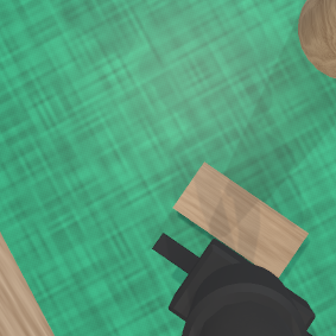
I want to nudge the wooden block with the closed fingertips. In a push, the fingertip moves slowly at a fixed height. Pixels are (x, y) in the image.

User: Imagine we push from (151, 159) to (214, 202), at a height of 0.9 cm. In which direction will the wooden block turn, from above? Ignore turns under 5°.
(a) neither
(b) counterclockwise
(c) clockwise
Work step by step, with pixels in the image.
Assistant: In the image, it goes mostly right.
The center of mass is at (240, 219).
The push's line passes through the center of mass.
Pushing right, through the center of mass, slides it with almost no turn.
Answer: a
